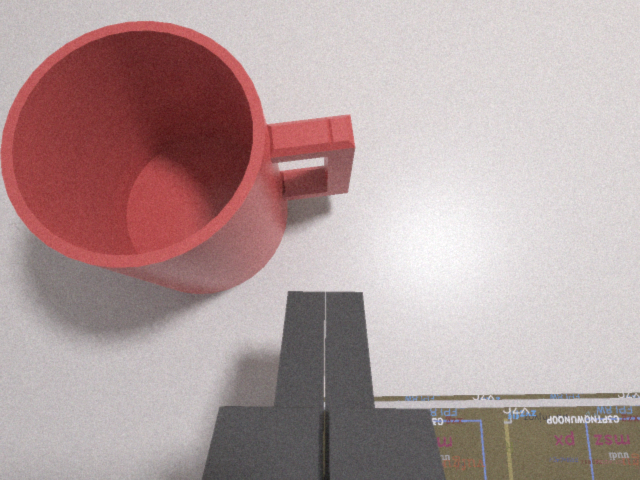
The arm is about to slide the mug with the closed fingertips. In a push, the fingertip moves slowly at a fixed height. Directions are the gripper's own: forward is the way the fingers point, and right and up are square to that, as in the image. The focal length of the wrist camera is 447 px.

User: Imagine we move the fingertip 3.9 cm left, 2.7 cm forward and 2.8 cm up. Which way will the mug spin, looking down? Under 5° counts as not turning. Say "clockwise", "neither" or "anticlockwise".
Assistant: neither
